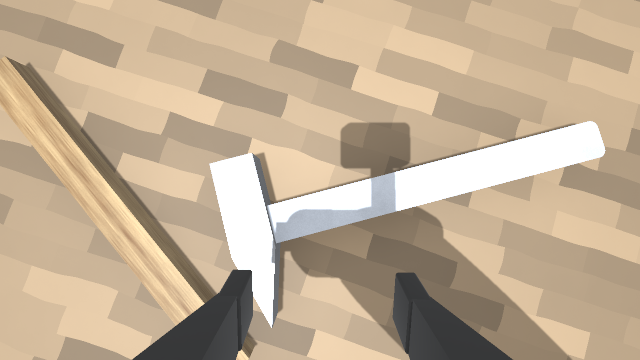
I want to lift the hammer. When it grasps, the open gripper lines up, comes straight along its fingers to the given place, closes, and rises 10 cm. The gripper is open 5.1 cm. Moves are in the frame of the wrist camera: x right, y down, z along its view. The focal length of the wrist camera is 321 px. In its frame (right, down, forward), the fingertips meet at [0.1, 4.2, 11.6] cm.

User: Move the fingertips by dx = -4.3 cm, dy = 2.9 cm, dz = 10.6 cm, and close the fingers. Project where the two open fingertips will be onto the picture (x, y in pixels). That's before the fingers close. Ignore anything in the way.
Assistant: [222, 281] and [295, 282]

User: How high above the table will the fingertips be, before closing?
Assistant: 1.8 cm

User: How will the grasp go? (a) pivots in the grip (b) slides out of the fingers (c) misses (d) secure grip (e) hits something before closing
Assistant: a

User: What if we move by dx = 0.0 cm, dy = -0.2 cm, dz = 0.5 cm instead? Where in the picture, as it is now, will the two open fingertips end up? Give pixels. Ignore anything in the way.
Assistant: [255, 282] and [390, 285]

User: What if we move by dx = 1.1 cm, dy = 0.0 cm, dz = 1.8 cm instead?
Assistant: [288, 277] and [409, 280]

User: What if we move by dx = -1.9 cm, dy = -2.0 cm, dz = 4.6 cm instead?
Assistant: [235, 222] and [335, 224]

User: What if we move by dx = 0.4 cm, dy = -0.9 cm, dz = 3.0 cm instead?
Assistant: [276, 249] and [387, 252]

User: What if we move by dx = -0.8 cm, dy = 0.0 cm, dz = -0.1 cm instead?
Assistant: [230, 294] and [372, 296]

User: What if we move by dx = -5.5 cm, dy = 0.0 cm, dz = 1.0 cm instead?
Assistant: [118, 284] and [248, 287]
